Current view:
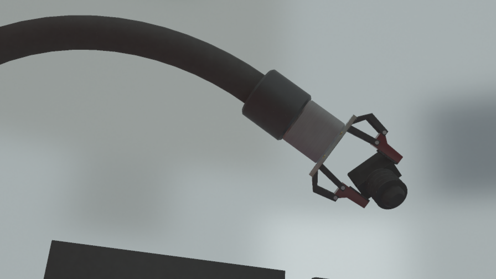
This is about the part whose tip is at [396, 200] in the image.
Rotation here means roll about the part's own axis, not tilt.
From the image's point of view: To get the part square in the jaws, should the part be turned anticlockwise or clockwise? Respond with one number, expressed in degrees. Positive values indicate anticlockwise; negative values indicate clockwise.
16
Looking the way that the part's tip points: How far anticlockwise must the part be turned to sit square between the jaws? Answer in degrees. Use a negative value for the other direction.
-16
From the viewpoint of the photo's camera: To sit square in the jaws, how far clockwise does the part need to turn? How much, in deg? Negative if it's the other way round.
-16
